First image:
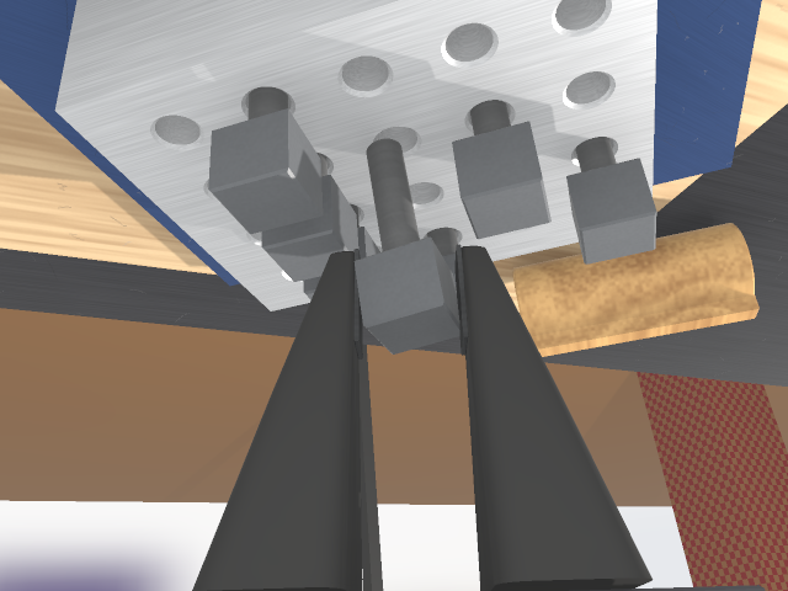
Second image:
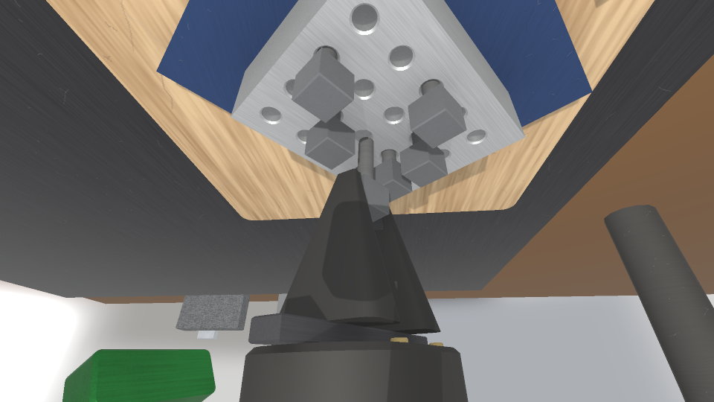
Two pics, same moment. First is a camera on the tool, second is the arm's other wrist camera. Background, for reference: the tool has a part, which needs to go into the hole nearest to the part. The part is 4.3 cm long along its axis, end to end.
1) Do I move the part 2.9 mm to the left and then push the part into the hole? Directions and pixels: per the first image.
No. That move goes the wrong way. Tilt the part's back end 4 degrees to the left, pivoting on its tip. Shift the part 2.9 mm to the right. Then guide it straight in.
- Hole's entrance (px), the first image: (397, 143)
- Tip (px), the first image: (384, 150)
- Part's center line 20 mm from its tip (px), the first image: (397, 227)
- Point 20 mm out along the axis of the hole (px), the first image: (405, 220)
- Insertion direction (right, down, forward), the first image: [-0.08, -0.88, 0.48]
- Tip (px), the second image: (366, 142)
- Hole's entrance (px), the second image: (362, 137)
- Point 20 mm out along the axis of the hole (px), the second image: (363, 168)
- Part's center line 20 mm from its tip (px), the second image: (365, 172)
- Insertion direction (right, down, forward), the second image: [0.01, -0.85, 0.52]
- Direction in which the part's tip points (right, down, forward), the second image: [0.04, -0.82, 0.57]
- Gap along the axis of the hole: 1.4 mm
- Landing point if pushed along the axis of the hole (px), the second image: (366, 140)
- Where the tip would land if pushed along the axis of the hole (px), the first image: (383, 145)
